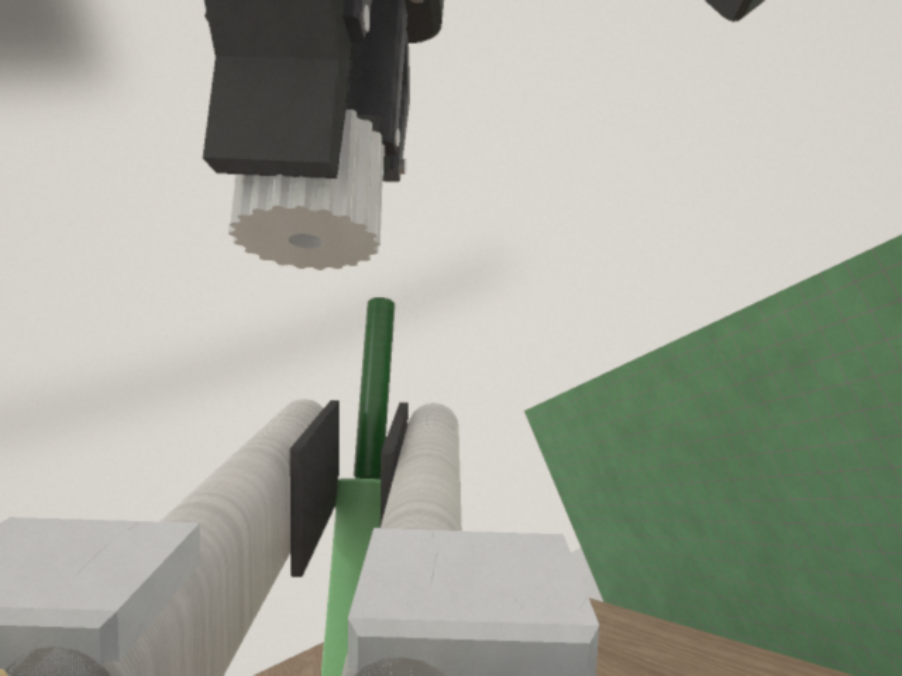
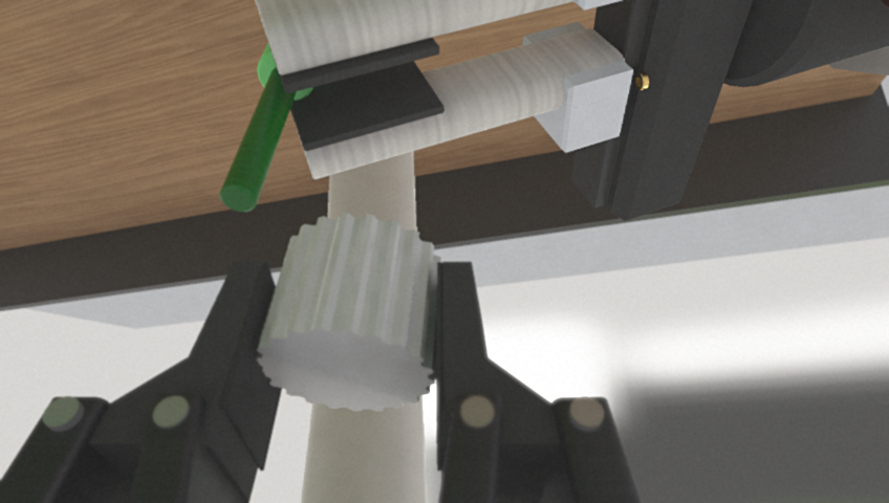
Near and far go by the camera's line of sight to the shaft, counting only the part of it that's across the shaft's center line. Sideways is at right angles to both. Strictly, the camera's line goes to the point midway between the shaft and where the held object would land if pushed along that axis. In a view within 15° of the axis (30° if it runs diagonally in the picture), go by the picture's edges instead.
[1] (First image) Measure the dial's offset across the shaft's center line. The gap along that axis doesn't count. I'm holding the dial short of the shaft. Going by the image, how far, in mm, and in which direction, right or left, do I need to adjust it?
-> 18 mm, right
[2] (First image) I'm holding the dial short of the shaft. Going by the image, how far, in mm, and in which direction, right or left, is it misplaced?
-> 18 mm, left
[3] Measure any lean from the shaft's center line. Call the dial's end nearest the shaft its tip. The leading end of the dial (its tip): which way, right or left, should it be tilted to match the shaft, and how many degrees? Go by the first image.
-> Left, 1.9°
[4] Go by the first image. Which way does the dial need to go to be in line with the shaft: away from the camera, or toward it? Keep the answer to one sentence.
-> It needs to go away from the camera.
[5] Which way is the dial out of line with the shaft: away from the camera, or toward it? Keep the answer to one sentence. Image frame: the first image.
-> It is out of line toward the camera.
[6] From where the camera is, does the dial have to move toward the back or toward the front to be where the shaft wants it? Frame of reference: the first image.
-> back
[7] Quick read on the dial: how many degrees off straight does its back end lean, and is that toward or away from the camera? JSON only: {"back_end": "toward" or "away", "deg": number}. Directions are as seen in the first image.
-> {"back_end": "away", "deg": 2.5}
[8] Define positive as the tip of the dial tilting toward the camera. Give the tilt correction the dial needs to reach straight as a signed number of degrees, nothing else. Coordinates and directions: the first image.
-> -2.5
